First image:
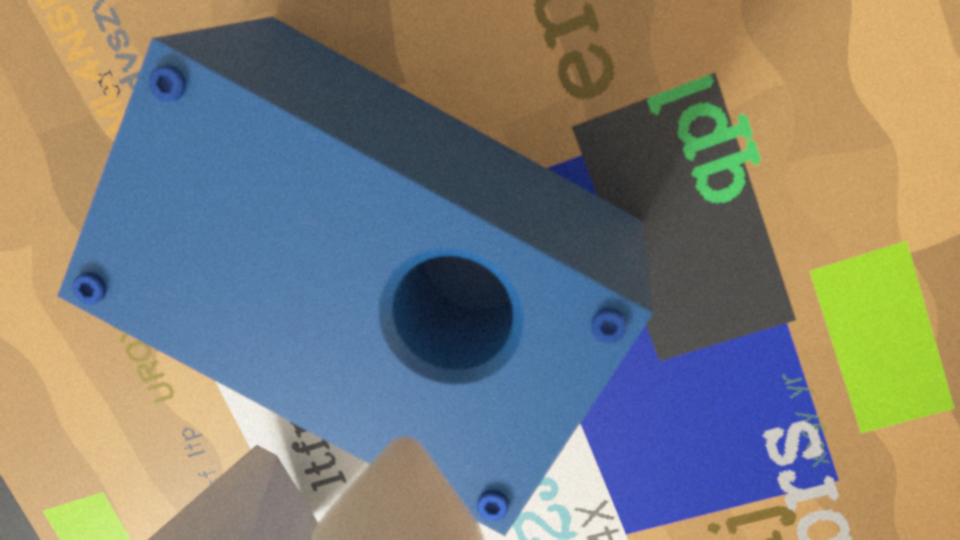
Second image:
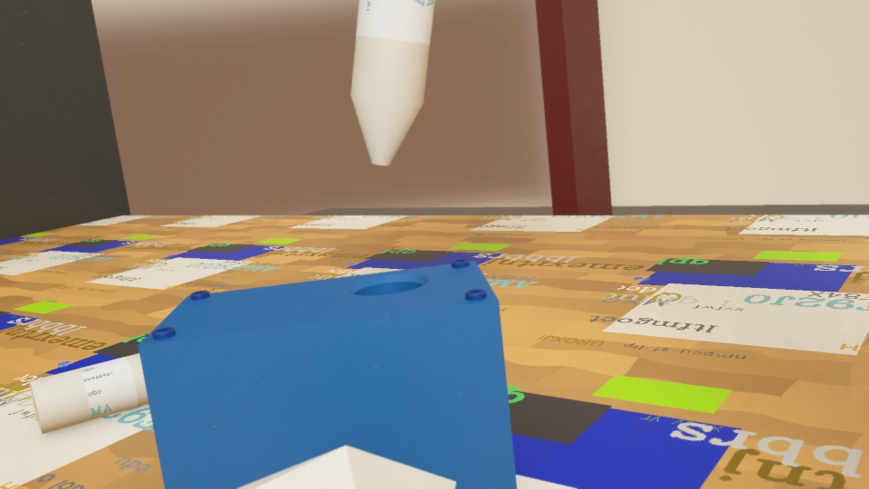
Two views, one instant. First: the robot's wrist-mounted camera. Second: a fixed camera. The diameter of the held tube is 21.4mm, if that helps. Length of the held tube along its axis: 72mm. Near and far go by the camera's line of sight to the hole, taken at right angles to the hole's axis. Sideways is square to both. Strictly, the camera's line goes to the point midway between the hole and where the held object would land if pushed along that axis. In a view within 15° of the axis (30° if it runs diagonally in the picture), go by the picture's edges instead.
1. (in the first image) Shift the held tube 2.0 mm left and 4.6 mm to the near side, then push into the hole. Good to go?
Not yet. Tilt the held tube's tail end 12° left and 4° to the near side, pivoting on its leading end. Then make that move, and guide it straight in.
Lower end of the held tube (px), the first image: (404,452)
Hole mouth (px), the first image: (450,318)
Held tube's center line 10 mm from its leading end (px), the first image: (401,500)
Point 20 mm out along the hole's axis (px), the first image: (428,365)
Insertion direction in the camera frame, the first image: [0.14, -0.33, 0.93]
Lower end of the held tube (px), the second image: (380,164)
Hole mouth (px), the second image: (387,284)
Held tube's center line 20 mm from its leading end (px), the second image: (387,96)
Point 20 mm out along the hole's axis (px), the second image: (379,221)
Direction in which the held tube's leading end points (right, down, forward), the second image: [-0.12, 0.97, 0.21]
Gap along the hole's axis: 37.9 mm
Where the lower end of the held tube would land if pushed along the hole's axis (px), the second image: (395,286)
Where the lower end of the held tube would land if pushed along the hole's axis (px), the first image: (451,343)
